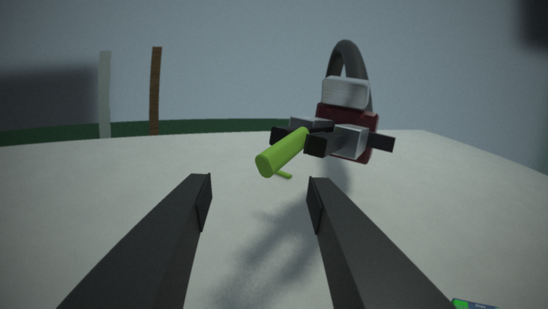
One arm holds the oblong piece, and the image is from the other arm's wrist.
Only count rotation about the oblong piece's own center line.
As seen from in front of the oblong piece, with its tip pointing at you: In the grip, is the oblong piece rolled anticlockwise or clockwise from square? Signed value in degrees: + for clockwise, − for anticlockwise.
-27.8

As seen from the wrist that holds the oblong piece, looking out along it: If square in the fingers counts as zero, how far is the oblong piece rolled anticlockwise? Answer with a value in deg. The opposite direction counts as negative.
-27.8

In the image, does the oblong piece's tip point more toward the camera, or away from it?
toward
